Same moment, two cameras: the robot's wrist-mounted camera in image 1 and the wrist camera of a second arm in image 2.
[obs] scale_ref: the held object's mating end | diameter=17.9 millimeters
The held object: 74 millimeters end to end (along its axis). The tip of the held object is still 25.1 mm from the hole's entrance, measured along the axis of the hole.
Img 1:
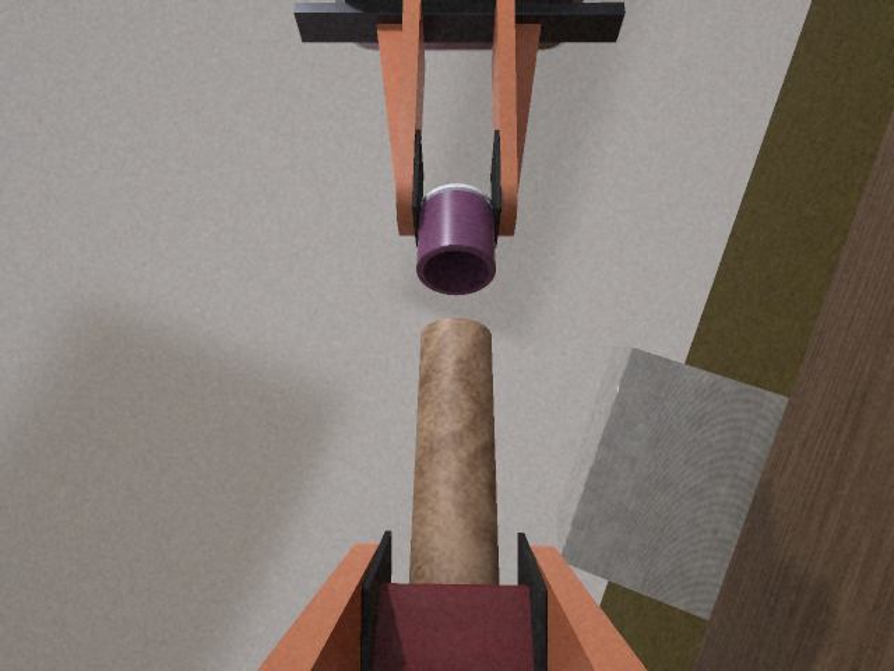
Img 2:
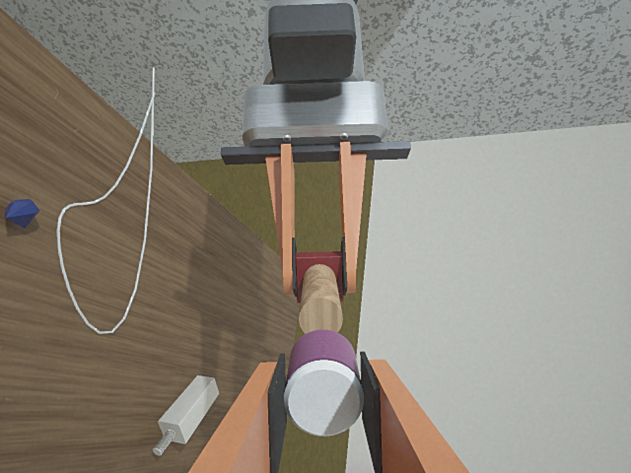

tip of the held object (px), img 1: [456, 337]
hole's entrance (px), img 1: [456, 272]
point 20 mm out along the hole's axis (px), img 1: [455, 331]
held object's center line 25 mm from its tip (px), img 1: [455, 430]
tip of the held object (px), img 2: [320, 319]
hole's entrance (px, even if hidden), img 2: [322, 360]
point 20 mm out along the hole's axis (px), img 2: [321, 336]
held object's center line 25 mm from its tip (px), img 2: [320, 299]
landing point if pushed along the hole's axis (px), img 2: [321, 346]
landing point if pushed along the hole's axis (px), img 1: [456, 260]

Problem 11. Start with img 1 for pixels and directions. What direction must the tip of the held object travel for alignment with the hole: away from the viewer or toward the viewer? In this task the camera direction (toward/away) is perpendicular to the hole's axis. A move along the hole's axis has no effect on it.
away

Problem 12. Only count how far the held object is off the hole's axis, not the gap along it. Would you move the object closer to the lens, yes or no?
No
